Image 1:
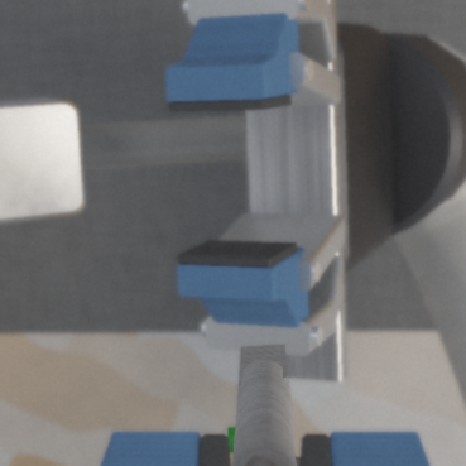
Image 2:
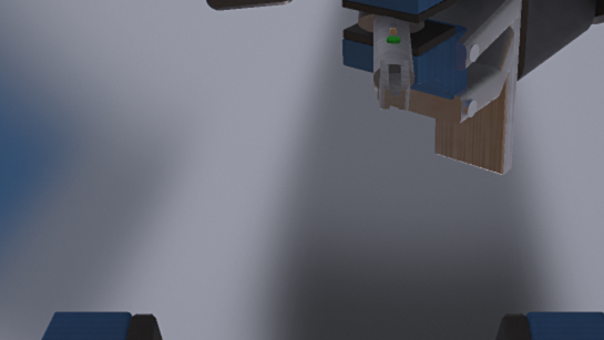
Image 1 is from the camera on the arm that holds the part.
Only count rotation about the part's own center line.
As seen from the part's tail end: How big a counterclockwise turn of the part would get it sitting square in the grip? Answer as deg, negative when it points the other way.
-4
